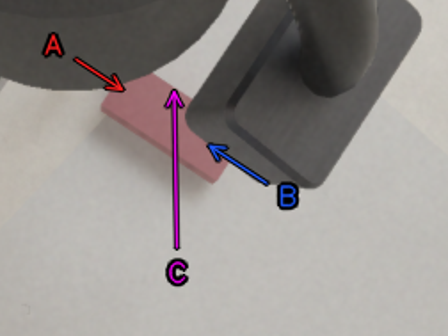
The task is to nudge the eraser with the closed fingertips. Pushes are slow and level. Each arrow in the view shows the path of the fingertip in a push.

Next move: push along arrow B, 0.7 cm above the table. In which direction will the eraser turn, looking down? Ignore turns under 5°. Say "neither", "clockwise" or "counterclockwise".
neither
